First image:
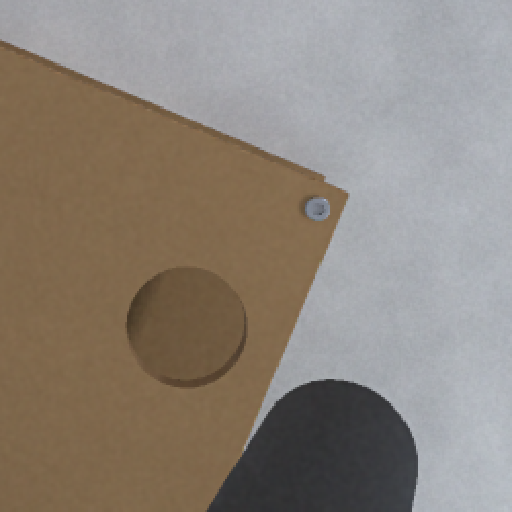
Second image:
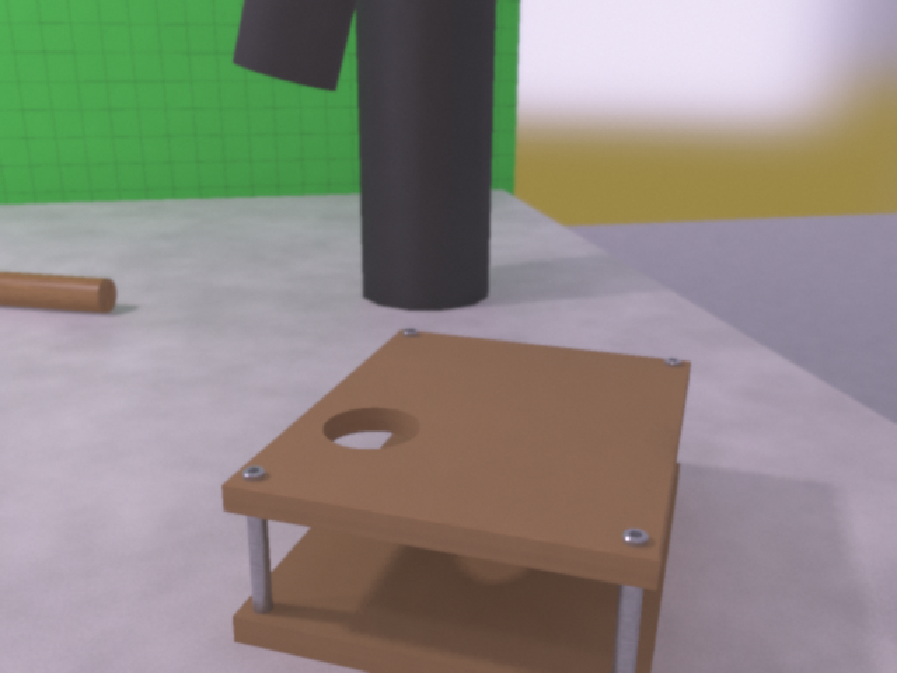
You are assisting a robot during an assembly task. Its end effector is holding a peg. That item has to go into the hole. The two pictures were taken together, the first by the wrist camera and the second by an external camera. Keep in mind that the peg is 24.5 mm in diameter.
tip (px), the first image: [336, 460]
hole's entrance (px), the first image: [186, 327]
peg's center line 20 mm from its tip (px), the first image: [319, 501]
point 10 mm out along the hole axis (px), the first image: [188, 337]
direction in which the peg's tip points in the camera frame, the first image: [0.26, 0.02, 0.97]
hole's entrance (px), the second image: [371, 427]
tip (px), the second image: [284, 76]
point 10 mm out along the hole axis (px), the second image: [371, 392]
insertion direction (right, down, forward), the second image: [-0.01, 0.95, 0.33]
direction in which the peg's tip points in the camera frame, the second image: [-0.27, 0.92, 0.30]
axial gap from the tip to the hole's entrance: 90.0 mm
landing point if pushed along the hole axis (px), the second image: [301, 427]
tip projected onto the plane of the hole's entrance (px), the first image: [272, 334]
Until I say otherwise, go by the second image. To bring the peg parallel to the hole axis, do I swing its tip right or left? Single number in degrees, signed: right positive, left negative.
15
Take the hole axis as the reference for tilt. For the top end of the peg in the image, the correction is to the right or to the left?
left
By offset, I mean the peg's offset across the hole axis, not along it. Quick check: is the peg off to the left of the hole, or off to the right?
It's off to the left.
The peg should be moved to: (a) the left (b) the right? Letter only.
b
